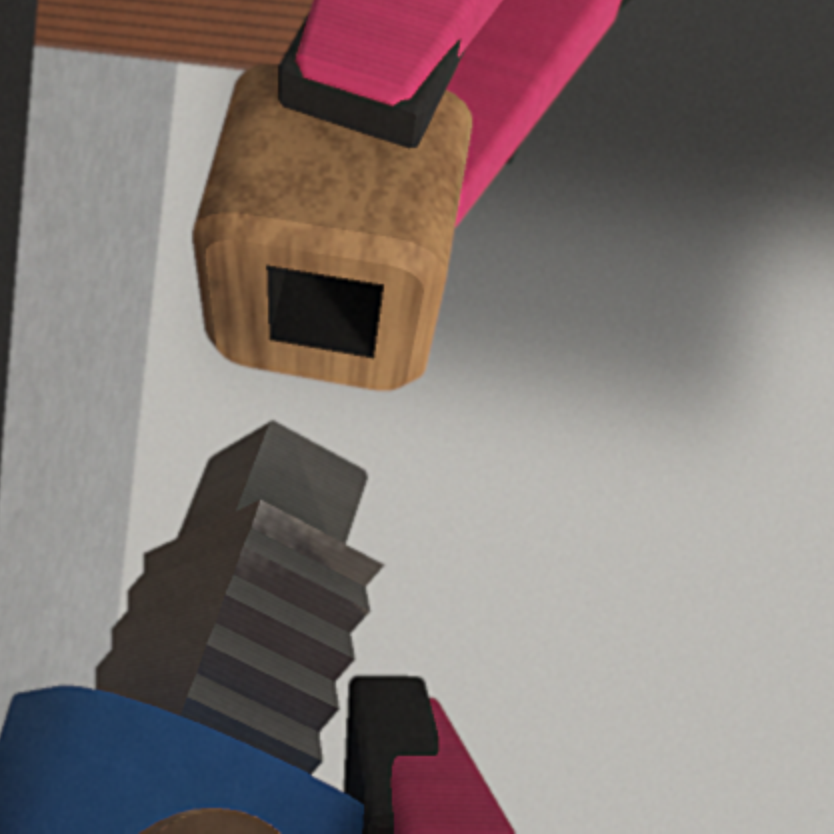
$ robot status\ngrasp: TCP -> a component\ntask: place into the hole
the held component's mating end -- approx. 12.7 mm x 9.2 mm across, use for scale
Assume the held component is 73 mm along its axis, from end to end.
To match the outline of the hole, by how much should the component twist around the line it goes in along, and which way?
Anticlockwise, 27°.
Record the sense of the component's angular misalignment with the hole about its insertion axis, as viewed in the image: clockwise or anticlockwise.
clockwise
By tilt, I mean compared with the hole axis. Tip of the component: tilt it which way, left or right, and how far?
7° to the left
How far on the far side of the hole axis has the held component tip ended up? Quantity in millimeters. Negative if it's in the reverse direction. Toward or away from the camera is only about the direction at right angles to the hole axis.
-4.1
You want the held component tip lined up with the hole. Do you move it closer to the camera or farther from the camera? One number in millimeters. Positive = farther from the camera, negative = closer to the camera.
4.1
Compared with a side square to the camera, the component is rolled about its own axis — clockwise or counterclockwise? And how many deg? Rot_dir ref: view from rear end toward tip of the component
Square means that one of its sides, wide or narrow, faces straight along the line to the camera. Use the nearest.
clockwise, 19°
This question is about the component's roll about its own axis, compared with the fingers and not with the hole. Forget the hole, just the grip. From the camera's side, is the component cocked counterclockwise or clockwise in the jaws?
clockwise
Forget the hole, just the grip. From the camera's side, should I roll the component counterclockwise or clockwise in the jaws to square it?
counterclockwise
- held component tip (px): [286, 461]
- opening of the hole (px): [323, 314]
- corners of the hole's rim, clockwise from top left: [266, 264], [384, 284], [374, 359], [269, 340]
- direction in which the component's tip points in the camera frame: [0.35, -0.83, 0.43]
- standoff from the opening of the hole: 16.7 mm
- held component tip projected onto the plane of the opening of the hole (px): [324, 291]
